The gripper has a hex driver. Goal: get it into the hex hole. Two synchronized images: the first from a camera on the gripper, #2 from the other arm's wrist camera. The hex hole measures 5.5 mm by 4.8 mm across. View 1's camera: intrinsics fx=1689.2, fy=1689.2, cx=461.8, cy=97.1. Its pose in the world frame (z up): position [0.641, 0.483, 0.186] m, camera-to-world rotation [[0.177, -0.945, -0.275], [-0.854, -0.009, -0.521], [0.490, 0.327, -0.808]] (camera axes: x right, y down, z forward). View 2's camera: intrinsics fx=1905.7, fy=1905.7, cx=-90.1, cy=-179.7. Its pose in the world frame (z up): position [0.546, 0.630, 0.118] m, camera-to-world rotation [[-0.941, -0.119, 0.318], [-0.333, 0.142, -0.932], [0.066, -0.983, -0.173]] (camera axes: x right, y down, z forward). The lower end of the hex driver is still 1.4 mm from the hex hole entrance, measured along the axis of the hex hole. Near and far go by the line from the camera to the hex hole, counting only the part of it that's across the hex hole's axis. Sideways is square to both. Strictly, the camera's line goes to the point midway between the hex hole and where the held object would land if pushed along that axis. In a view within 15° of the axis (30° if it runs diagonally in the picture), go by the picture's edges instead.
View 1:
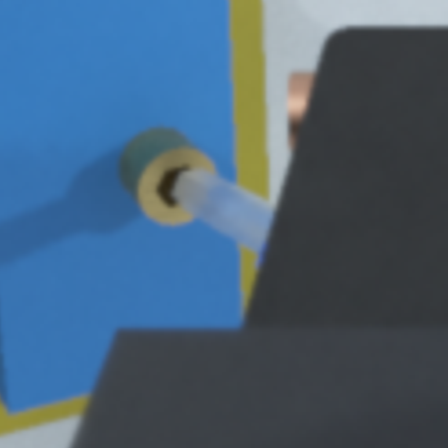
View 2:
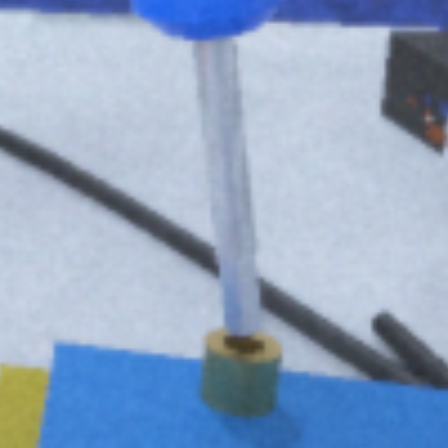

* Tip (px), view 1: (192, 188)

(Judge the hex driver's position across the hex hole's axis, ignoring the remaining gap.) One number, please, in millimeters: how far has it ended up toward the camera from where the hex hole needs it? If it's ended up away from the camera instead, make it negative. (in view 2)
-1.2 mm
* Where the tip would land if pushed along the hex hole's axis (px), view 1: (188, 184)
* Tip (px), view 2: (244, 329)
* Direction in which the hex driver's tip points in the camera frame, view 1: [-0.48, -0.14, 0.86]
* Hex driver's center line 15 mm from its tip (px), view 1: (241, 215)
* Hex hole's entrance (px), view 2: (243, 344)

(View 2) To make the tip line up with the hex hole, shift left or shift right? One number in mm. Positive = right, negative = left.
0.1
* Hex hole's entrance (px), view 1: (178, 186)
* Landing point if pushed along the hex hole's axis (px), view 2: (243, 340)
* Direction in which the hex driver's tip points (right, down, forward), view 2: [0.12, 0.98, 0.14]
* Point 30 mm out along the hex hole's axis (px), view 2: (268, 106)
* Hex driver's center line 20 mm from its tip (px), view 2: (227, 171)
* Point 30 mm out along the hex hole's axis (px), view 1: (285, 298)

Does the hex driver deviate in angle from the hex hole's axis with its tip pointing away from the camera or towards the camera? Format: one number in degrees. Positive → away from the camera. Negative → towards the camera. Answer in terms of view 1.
9
